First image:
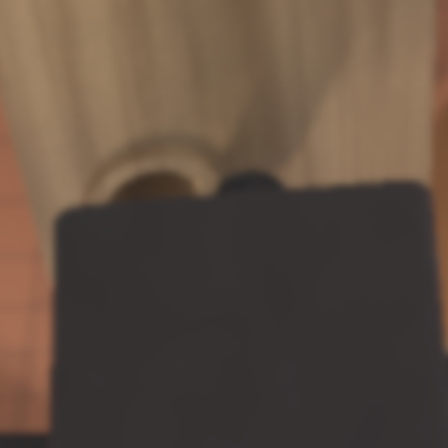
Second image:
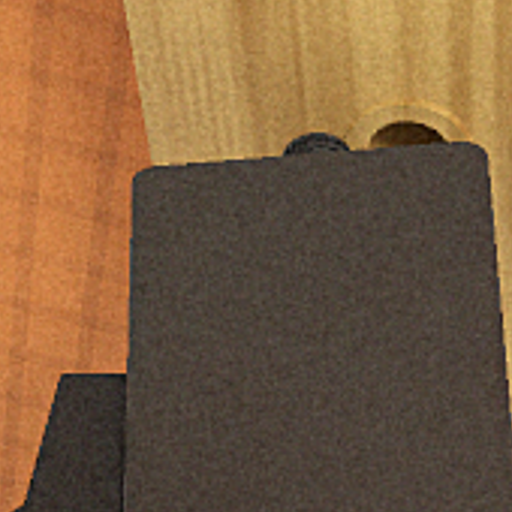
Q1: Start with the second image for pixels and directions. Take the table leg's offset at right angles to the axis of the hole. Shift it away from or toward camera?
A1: Toward
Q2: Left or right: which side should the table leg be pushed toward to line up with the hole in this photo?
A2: right
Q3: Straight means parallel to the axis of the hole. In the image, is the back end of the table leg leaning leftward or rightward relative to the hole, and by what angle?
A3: Rightward, 12°
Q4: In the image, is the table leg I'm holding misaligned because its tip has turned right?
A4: No
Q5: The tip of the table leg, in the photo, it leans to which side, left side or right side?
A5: left
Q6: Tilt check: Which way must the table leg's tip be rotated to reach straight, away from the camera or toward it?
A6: The tip must be rotated 4° away from the camera.
